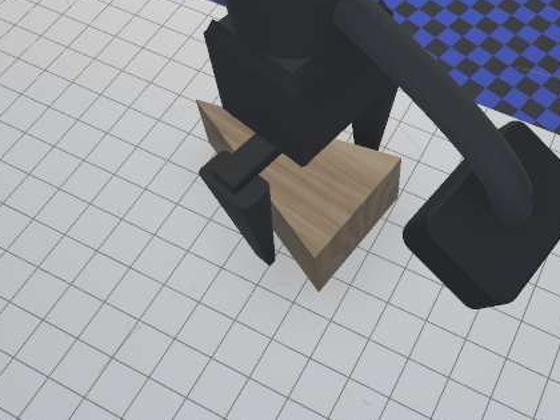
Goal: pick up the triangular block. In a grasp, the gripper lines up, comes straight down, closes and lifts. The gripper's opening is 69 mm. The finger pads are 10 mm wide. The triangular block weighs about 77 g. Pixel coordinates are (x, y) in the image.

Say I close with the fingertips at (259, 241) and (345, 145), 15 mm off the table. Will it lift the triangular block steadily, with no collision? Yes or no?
Yes
